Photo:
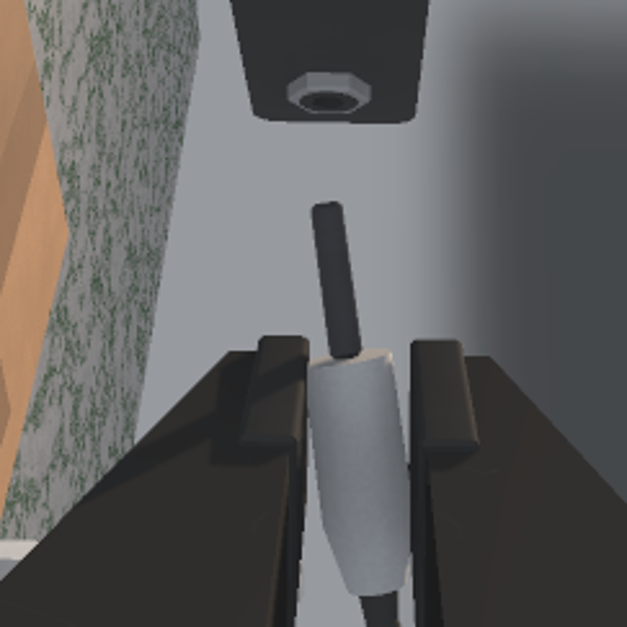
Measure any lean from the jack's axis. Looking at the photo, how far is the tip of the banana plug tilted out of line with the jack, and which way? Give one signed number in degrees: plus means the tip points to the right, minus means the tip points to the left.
-10°
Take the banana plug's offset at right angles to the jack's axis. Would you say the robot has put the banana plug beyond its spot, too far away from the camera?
Yes
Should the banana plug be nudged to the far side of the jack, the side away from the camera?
No
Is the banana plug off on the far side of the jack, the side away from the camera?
Yes
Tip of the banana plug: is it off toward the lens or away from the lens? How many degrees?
Toward the lens, 17°
